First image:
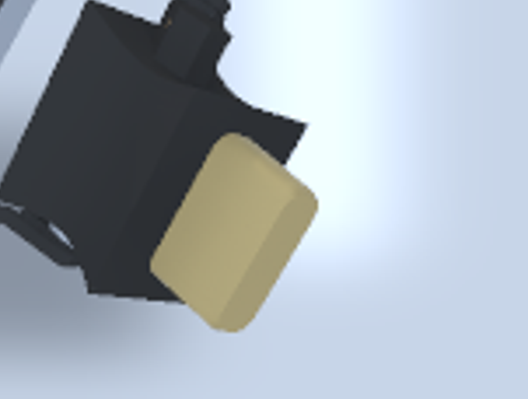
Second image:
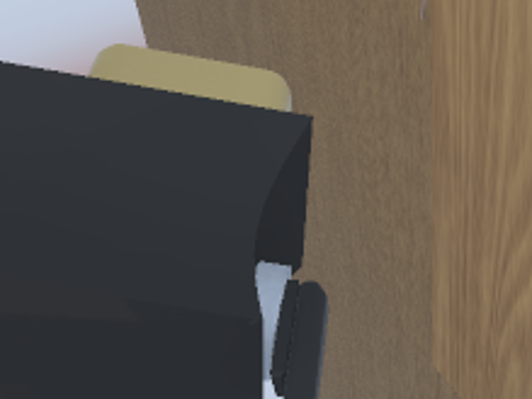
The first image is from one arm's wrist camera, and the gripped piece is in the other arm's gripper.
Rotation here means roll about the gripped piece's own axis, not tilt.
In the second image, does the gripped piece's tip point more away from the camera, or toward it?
away
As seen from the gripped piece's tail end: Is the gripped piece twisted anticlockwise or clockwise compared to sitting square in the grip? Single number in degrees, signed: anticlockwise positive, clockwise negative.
-11
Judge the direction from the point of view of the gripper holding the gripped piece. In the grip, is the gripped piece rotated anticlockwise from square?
no
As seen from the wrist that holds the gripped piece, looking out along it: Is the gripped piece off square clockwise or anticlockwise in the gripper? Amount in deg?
11° clockwise
